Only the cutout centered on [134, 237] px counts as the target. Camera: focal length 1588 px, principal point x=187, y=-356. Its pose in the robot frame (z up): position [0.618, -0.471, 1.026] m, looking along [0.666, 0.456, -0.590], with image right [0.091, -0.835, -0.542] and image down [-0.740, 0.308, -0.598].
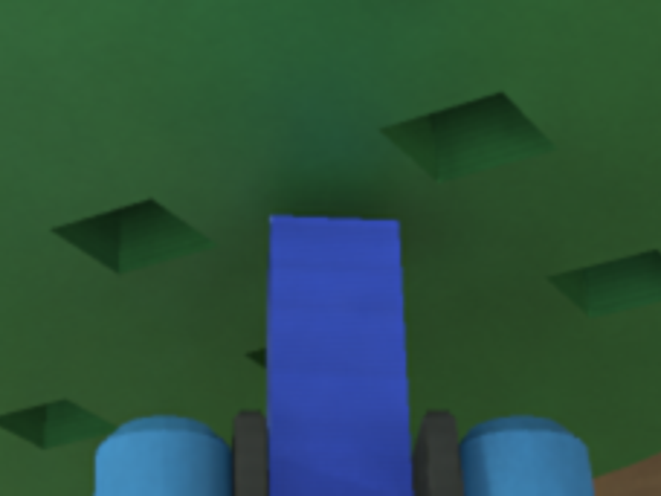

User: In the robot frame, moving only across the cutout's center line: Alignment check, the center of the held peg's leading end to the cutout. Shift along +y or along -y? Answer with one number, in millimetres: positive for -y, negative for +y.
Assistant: -13.3

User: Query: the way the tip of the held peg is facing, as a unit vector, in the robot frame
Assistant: [1.00, 0.07, -0.02]

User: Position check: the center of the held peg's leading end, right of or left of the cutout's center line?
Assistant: right

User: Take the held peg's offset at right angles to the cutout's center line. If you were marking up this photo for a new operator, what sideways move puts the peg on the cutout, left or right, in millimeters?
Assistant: Left, 14.1 mm

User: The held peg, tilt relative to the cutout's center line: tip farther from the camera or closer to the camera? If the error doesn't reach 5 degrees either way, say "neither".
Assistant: neither

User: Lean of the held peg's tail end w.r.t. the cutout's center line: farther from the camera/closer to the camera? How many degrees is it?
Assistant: 0 degrees

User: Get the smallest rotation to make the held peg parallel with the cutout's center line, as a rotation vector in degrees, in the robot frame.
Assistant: [0, -1, 2]

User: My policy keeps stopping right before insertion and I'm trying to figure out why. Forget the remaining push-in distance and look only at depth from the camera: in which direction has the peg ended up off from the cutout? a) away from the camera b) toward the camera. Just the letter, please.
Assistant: b

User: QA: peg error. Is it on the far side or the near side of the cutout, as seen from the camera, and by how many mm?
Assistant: Near side, 2.6 mm

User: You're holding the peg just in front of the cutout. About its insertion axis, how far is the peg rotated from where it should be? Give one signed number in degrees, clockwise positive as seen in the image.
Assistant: +33°

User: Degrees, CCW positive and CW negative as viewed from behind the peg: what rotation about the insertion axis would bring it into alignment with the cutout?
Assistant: 33°

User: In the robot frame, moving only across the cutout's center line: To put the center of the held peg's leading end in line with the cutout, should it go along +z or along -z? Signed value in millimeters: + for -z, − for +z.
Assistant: -5.1
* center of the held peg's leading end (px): x=331, y=246
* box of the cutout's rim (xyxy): [48, 198, 218, 274]
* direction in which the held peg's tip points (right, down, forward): [0.04, -0.70, 0.71]
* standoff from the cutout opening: 2.0 mm
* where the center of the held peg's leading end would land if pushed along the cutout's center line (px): x=329, y=219
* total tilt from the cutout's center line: 3 degrees
